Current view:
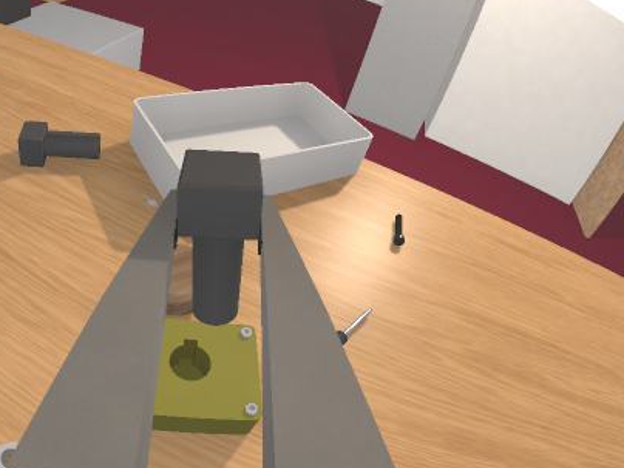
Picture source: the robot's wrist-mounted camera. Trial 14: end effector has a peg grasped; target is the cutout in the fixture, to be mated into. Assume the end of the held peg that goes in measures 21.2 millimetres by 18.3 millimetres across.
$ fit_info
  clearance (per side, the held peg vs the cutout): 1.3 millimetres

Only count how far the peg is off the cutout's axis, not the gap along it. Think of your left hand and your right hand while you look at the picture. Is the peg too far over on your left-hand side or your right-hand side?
It's too far over on the right-hand side.
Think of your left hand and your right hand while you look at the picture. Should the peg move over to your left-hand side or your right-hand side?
It should move over to the left-hand side.
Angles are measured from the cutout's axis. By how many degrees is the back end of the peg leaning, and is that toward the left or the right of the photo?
10°, toward the left.
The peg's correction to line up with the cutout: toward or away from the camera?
Away
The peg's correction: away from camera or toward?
Away from the camera.
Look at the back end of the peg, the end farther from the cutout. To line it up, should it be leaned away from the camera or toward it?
Toward it
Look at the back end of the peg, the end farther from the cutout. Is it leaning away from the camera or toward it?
Away
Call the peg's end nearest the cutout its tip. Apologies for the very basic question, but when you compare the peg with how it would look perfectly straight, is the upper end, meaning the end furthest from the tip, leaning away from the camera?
Yes
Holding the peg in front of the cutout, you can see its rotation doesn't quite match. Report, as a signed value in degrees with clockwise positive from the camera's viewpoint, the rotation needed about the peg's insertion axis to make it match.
-4 degrees
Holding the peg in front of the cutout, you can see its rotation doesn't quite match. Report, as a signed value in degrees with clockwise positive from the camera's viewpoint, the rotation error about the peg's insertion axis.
+4 degrees
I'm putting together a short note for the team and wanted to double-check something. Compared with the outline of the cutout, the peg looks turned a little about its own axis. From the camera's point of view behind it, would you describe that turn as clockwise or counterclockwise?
Clockwise
